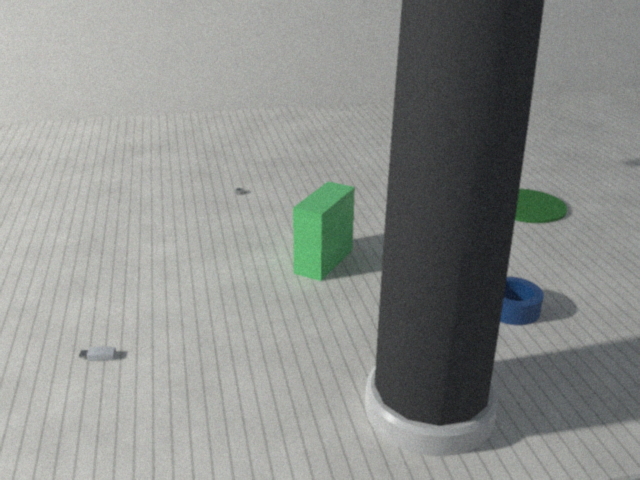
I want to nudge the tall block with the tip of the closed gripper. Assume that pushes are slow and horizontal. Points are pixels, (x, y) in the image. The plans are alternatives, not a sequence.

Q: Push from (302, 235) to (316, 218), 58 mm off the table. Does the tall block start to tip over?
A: No

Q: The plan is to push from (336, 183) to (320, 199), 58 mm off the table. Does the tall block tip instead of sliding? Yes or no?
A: No
